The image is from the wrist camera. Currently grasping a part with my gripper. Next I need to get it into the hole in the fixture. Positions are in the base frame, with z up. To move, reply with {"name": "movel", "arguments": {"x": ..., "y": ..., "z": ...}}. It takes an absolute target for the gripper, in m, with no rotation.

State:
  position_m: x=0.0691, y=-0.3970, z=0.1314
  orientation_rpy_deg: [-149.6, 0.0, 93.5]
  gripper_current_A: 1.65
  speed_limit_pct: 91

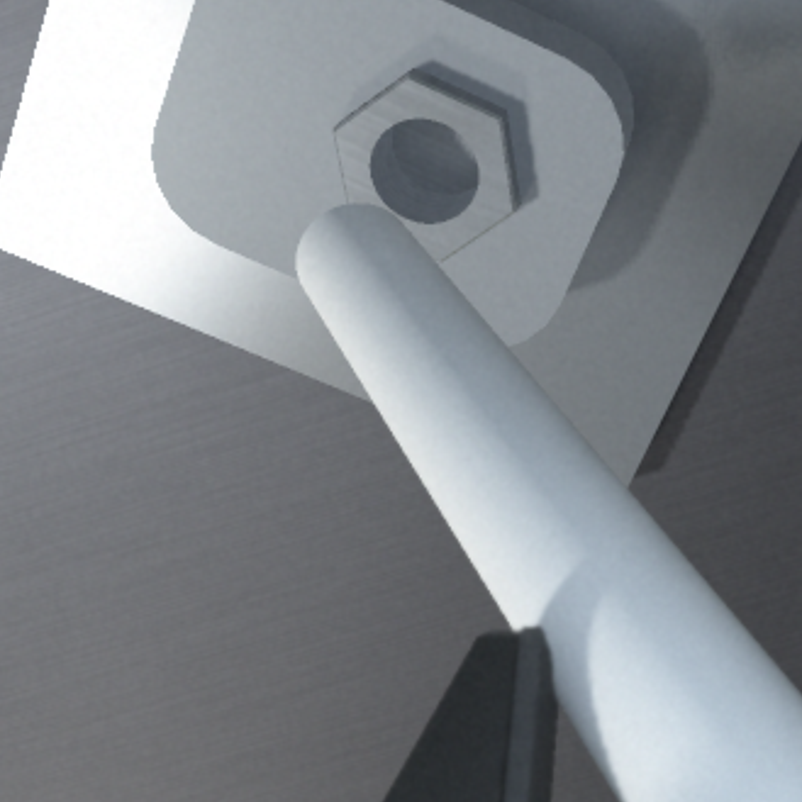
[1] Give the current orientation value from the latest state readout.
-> [-149.6, 0.0, 93.5]
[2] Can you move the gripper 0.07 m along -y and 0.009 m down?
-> {"name": "movel", "arguments": {"x": 0.0691, "y": -0.4670, "z": 0.1224}}
